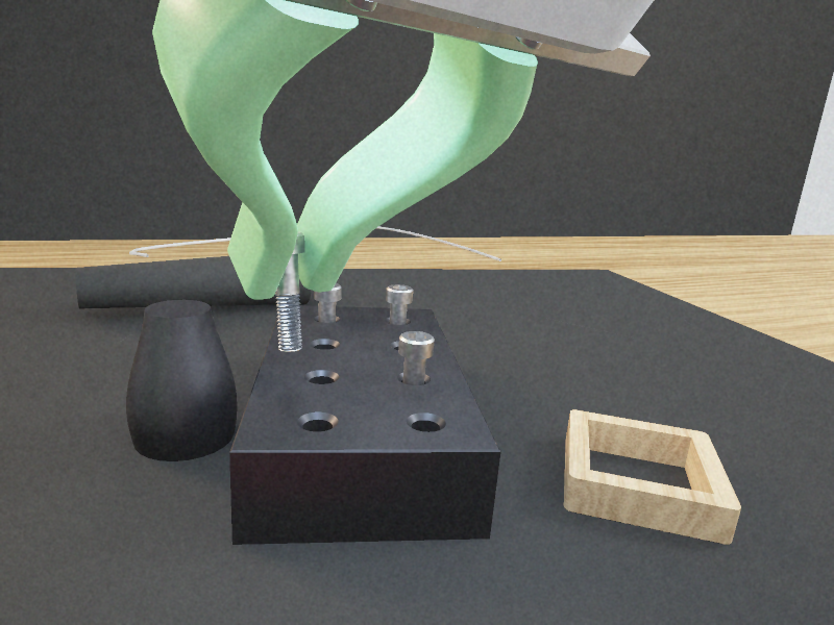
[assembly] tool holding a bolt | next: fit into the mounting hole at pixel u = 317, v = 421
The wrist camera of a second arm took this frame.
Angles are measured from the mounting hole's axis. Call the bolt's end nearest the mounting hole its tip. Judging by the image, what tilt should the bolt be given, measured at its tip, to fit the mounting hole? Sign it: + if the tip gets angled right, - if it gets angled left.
-3°
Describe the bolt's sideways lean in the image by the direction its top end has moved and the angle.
Left, 3°
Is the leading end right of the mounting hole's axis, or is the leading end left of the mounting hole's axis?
Left
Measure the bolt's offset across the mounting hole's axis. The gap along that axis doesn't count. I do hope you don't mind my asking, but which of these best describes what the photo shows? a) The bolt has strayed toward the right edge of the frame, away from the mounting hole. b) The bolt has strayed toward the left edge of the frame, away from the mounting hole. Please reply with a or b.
b
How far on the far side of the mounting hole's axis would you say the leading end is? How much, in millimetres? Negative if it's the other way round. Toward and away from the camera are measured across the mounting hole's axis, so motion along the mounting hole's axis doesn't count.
21.4
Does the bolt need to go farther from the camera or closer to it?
Closer to the camera, by 21.4 mm.
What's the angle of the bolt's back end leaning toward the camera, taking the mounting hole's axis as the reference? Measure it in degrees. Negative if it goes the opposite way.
-6
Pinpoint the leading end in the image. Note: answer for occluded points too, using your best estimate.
[290, 349]
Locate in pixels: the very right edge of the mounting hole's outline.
[332, 421]
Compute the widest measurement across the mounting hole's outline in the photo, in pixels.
30 px
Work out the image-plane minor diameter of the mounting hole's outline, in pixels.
14 px
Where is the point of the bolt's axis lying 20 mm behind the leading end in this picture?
[286, 270]
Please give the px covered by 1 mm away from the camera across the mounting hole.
2.1
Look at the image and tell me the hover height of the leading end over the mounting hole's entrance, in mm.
9.0 mm
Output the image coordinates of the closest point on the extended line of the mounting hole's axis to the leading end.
[318, 384]
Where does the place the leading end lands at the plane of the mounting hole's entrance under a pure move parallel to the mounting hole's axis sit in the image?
[290, 382]
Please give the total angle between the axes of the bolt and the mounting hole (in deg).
7°
